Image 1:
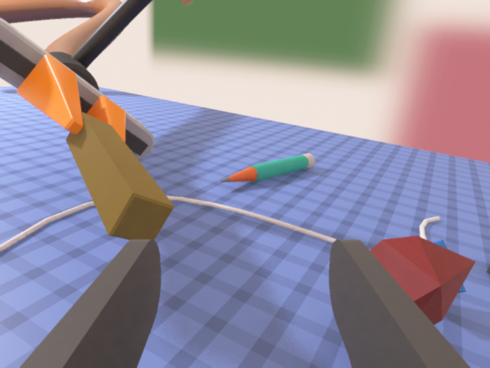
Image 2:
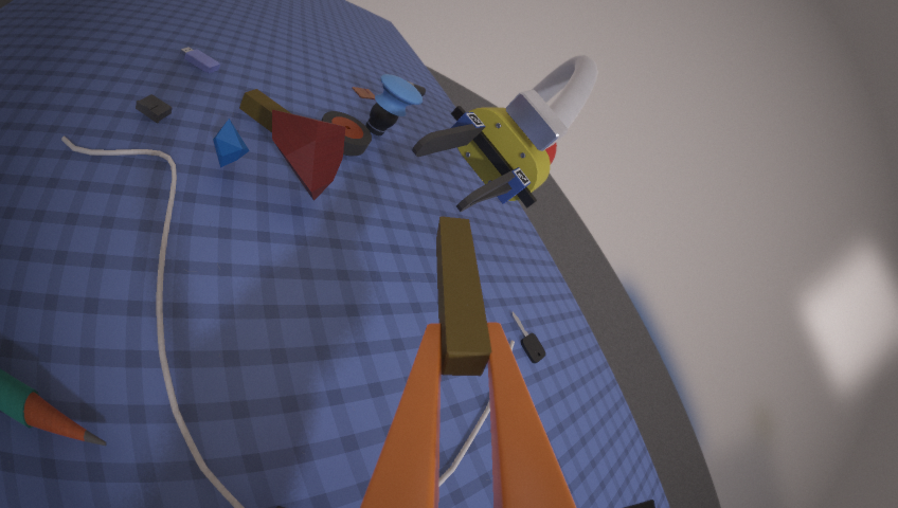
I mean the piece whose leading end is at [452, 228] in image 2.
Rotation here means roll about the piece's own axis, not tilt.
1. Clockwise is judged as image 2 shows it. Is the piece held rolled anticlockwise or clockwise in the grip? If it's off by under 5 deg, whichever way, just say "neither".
Clockwise

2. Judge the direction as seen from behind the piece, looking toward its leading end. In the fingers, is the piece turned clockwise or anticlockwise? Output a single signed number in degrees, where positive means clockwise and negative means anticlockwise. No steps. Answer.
10

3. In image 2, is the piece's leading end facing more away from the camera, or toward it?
Away

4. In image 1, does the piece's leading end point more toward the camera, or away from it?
Toward
